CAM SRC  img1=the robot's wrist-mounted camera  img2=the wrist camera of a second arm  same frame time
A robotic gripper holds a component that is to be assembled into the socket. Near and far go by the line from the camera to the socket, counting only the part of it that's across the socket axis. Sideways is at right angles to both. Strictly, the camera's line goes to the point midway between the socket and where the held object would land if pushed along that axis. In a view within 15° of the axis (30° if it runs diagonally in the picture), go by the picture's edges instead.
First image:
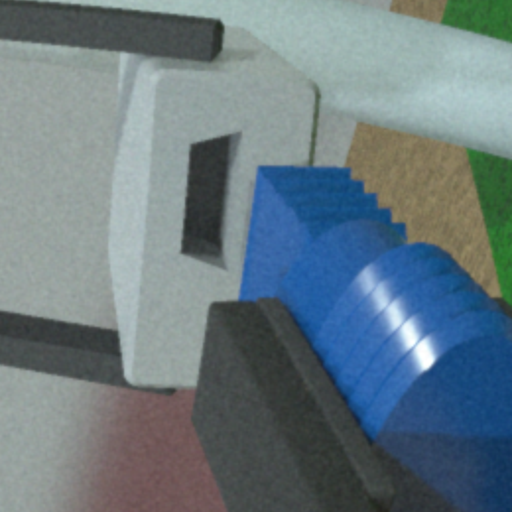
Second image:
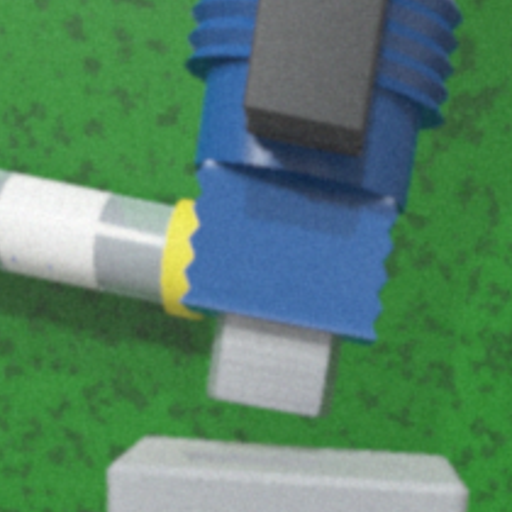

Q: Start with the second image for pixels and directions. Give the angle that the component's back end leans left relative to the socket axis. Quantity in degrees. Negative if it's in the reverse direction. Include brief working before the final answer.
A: Leading end at [267, 407]
30 mm back along its center line: [303, 175]
If it were straight, that would be at [276, 165]
The difference has a component of 28.0 px right
At about 7.94 px/mm, that's 28.0 / 7.94 = 3.5 mm
Its back end leans asin(3.5 / 30) = 7° that way, so its leading end points left
=> -7
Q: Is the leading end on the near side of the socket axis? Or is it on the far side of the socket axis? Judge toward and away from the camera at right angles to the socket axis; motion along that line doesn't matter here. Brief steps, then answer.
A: The second image: leading end at [267, 407], socket at [251, 459]
The first image: leading end at [261, 228], socket at [210, 200]
Let g be the gap along the axis, d the offset away from the second image's camera, and s the offset to the right in the second image
s ≈ 1.8 mm
In the second image it looks 7.0 mm out along the axis: 0.98 g + 0.18 d = 7.0
In the first image it looks 4.3 mm across the axis (right is positive): 0.89 d - 0.45 s = 4.3
Solving: g = 6.1 mm, d = 5.7 mm
=> Far side
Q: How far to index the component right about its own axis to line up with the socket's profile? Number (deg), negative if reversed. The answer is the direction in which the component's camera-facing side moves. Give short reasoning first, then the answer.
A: Across its leading end, its midline runs from [209, 397] to [324, 418]
Matched to the socket, that would run from [209, 397] to [324, 418]
So it's rolled about 0°
=> 0
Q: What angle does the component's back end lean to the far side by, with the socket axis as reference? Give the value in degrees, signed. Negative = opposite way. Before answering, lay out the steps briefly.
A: If it were straight, the component would be seen about 83° from end-on
It's seen about 90° from end-on
Its back end leans 90 - 83 = 7° to the far side, so its leading end points to the near side
=> 7
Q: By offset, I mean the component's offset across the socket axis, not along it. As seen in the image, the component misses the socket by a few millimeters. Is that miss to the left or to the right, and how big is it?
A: To the right, 1.8 mm
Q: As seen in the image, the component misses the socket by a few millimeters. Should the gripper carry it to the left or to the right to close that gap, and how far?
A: To the left, 1.8 mm
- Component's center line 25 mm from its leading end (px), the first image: [330, 326]
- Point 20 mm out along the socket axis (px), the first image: [234, 251]
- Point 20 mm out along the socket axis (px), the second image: [257, 299]
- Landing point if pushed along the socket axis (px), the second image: [265, 452]
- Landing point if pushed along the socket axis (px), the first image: [253, 214]
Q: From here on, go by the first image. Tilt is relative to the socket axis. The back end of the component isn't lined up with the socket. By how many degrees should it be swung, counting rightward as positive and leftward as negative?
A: -3°
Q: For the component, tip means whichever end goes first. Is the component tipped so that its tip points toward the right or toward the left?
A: Its tip points toward the left.
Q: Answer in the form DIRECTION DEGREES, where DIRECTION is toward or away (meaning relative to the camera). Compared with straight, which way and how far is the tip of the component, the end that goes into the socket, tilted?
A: toward 10
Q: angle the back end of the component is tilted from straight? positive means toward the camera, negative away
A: -10°
